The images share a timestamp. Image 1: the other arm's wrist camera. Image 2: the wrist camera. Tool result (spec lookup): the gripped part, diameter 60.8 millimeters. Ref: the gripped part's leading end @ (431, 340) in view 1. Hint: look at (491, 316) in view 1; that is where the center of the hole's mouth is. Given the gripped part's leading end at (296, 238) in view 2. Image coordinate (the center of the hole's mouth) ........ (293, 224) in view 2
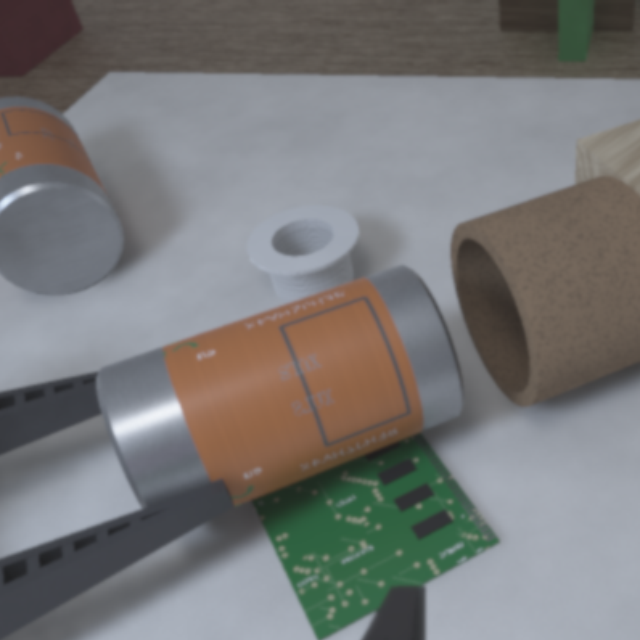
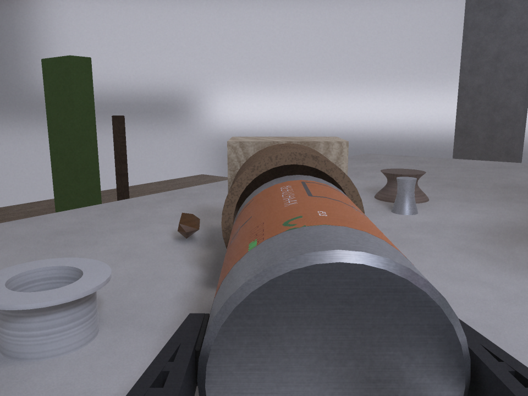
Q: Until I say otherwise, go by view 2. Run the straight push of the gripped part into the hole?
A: Yes. It's lined up and straight, so slide it straight in.
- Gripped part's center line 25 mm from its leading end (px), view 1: (370, 363)
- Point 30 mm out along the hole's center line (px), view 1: (419, 343)
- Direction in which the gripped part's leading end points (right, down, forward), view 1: [0.90, -0.35, 0.24]
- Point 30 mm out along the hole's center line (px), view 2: (297, 240)
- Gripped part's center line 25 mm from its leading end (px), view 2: (301, 256)
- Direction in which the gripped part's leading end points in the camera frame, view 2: [0.00, -0.19, 0.98]
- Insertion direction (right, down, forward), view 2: [0.00, -0.20, 0.98]
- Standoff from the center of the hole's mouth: 25 mm
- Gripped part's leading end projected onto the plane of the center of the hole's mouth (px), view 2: (293, 225)
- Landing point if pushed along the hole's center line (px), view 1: (491, 318)

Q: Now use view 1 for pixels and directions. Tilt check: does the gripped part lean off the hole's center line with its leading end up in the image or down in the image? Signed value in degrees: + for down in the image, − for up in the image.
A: 0
